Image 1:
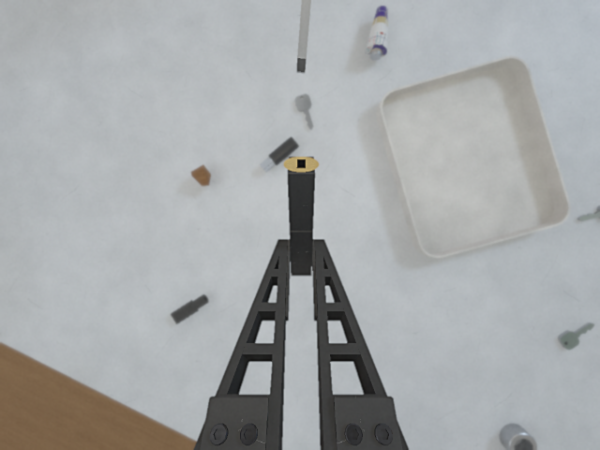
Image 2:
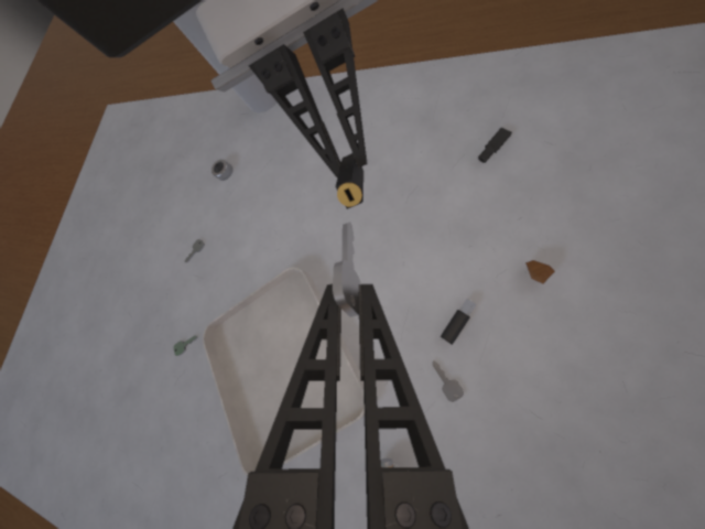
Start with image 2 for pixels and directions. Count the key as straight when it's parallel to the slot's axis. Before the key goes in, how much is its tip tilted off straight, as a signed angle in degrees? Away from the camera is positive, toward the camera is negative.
-18°

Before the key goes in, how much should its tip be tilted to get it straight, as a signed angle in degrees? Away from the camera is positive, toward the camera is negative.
+18°

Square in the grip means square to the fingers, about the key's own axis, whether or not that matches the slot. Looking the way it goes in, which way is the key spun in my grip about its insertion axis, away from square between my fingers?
Counterclockwise

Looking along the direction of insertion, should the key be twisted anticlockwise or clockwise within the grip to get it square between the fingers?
clockwise

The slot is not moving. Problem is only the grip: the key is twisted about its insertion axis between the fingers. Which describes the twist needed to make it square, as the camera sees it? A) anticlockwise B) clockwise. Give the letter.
B

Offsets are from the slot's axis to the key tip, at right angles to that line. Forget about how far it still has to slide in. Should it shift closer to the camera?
Yes

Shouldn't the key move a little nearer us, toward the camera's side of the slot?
Yes

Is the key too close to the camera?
No.

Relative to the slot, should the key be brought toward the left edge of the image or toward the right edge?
It should be brought toward the left edge.

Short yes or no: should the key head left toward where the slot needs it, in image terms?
Yes

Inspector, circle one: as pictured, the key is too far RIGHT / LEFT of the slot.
Right

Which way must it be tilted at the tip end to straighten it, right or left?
right

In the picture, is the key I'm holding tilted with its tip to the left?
Yes

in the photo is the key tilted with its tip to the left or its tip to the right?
left
